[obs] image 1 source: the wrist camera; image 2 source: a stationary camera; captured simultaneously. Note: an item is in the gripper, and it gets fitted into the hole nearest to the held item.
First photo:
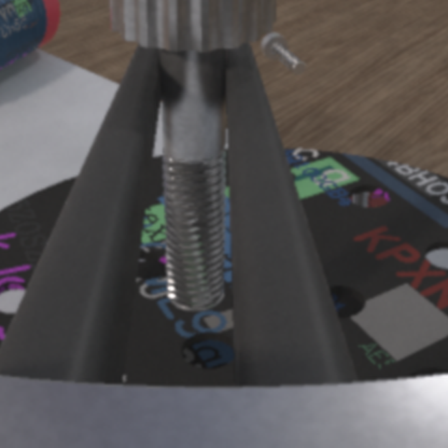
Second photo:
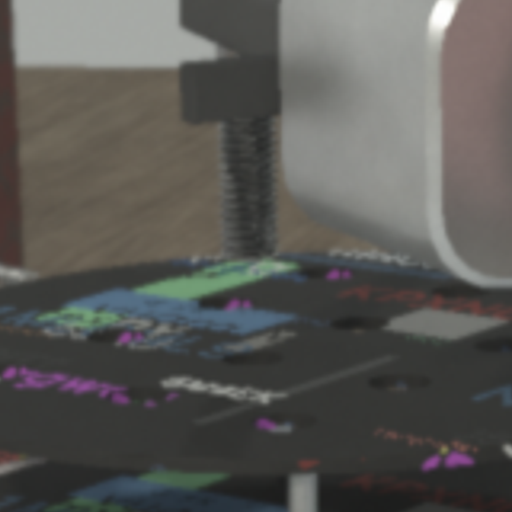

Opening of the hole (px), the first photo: [209, 349]
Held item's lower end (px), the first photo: [196, 294]
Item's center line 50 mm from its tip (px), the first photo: [193, 81]
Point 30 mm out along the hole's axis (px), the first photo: [208, 250]
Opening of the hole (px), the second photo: [252, 358]
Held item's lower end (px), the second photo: [250, 256]
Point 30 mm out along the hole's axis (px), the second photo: [249, 212]
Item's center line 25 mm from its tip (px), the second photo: [247, 132]
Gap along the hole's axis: 22 mm
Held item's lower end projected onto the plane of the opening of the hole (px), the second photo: [252, 365]
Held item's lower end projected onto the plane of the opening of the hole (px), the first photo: [197, 366]
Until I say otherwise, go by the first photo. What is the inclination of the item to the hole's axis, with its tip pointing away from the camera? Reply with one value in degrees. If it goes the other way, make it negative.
0.0
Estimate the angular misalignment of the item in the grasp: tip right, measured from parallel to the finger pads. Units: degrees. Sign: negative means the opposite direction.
0.0
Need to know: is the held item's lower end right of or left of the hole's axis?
Left
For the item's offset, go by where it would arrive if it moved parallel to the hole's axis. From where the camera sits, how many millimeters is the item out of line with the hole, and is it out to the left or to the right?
3 mm, to the left
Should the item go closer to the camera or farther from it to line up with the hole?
Farther
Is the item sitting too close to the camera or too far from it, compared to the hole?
Too close
